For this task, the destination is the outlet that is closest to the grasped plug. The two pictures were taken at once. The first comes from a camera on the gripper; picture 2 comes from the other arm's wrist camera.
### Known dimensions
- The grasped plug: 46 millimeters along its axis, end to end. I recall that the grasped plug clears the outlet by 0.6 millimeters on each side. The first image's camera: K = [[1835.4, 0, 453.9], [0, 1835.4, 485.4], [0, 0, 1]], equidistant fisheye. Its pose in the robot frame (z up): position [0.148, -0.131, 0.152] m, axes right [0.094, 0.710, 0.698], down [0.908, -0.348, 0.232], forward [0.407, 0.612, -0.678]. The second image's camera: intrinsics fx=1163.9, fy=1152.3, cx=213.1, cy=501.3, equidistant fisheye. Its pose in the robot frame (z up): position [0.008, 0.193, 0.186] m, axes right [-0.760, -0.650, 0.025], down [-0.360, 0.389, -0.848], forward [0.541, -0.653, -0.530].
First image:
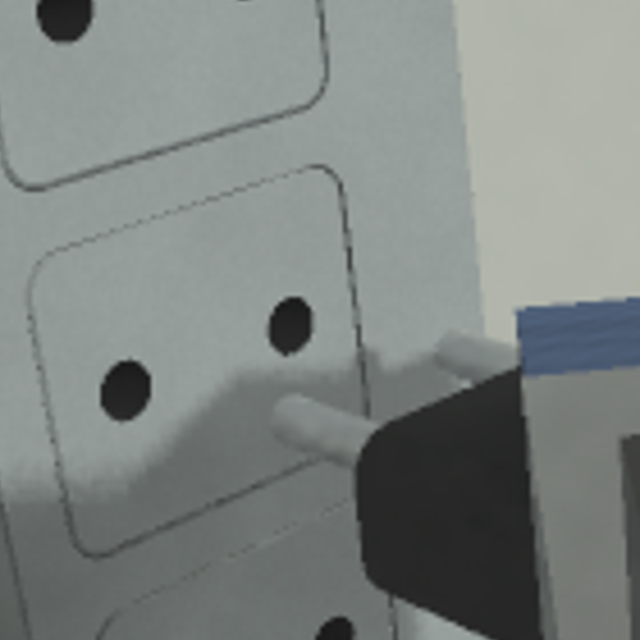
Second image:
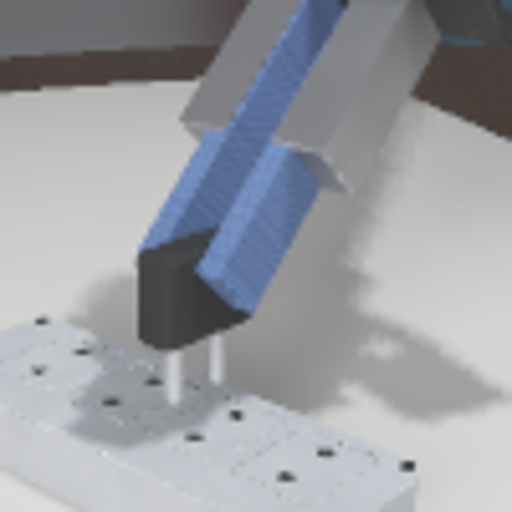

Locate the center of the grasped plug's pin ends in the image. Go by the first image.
[370, 382]
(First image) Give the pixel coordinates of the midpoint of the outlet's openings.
[210, 357]
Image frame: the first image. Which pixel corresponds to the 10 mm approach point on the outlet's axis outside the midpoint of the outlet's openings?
[280, 378]
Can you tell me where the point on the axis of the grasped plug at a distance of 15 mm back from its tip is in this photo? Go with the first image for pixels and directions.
[490, 424]
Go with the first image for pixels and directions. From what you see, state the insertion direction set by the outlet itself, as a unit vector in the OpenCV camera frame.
[-0.70, -0.23, 0.68]
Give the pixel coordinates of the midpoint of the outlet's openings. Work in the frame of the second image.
[215, 426]
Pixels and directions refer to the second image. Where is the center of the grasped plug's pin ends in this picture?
[196, 390]
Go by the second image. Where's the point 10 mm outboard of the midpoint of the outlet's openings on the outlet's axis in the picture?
[216, 396]
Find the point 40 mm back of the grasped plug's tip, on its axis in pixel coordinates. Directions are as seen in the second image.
[197, 260]
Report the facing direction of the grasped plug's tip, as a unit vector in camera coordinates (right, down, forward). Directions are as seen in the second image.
[-0.01, 0.86, 0.50]
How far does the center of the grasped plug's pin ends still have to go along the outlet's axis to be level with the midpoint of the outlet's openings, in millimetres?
13.8 mm
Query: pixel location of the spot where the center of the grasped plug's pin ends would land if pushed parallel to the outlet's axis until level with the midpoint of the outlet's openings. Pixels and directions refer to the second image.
[195, 431]
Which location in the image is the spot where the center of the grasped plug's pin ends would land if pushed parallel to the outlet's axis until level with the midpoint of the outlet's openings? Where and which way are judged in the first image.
[271, 354]
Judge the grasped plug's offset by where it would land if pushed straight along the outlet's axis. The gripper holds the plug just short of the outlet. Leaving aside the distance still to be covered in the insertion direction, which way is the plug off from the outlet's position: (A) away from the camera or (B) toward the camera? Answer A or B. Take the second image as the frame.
B
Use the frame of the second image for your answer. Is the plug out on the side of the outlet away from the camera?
No
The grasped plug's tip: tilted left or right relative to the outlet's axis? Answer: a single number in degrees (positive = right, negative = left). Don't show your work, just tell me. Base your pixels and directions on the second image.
+1
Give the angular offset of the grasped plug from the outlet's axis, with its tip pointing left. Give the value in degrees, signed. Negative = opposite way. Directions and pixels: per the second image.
-1
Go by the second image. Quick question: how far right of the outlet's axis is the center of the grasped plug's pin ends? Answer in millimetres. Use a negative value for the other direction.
-5.9
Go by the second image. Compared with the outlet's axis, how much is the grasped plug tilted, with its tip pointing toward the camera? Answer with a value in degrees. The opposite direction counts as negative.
+2
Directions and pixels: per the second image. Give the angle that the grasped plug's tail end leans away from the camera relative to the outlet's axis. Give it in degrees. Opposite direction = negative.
+2
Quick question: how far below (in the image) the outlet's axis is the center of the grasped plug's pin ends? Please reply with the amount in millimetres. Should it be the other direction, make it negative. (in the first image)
-1.8
